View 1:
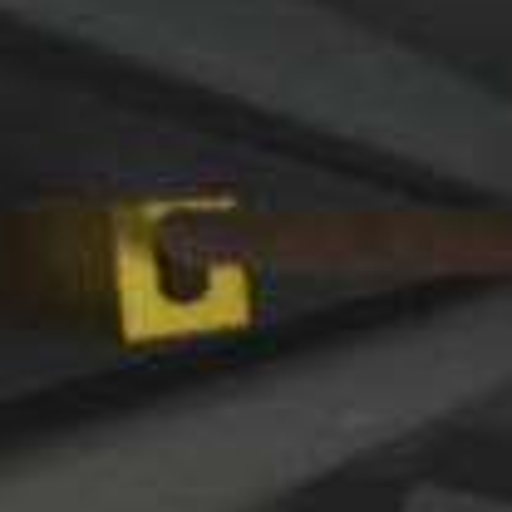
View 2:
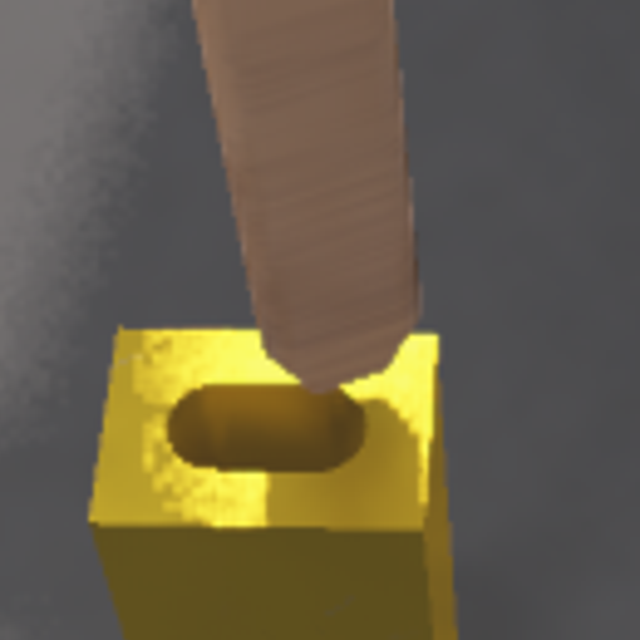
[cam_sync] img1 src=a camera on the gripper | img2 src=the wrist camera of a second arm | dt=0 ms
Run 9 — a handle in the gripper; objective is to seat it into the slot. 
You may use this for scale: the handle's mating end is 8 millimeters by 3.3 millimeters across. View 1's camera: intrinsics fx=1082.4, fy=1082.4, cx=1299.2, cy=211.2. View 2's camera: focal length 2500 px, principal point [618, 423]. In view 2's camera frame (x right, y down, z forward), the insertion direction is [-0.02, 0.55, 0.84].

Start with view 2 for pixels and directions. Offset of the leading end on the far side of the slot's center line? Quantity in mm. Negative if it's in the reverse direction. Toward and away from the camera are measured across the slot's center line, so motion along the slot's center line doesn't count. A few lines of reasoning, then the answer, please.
View 2: leading end at [347, 367], slot at [267, 426]
View 1: leading end at [167, 237], slot at [182, 267]
Let g be the gap along the axis, d the offset away from view 2's camera, and s the offset to the right in view 2
s ≈ 4.4 mm
In view 2 it looks 2.2 mm out along the axis: 0.55 g + 0.83 d - 0.03 s = 2.2
In view 1 it looks -1.7 mm out along the axis: 0.38 g - 0.85 d - 0.35 s = -1.7
Solving: g = 2.4 mm, d = 1.2 mm
Answer: 1.2

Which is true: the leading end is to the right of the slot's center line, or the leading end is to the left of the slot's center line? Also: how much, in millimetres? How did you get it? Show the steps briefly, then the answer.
Leading end at [347, 367], slot at [267, 426]
Gap along the axis ≈ 2.4 mm
Pushed straight in, it lands at [350, 393]
Its miss has a component of 87.8 px right
Scale that way ≈ 20.06 px/mm
Offset = 87.8 / 20.06 = 4.4 mm
Answer: Right, 4.4 mm

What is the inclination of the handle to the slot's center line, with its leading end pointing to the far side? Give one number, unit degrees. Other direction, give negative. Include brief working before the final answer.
If it were straight, the handle would be seen about 35° from end-on
It's seen about 32° from end-on
Its back end leans 35 - 32 = 3° to the near side, so its leading end points to the far side
Answer: 3

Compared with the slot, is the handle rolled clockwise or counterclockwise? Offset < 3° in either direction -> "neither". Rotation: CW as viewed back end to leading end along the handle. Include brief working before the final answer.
Across its leading end, its midline runs from [301, 382] to [392, 352]
Matched to the slot, that would run from [299, 366] to [395, 368]
So it's rolled about 23° counterclockwise
Answer: Counterclockwise

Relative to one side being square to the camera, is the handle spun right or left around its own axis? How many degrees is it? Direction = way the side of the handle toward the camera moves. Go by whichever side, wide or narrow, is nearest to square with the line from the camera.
Right, 12°
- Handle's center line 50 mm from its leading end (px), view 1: [445, 241]
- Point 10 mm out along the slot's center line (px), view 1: [226, 268]
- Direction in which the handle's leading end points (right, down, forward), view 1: [-0.95, 0.00, 0.32]
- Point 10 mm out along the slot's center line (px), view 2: [246, 309]
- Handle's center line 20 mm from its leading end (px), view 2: [311, 121]
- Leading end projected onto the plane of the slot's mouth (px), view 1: [156, 237]

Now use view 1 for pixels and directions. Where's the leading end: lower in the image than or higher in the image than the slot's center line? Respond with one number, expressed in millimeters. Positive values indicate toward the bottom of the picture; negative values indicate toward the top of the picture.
-3.6

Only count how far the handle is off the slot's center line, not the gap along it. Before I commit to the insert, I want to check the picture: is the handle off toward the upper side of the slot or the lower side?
It's off toward the upper side in the picture.
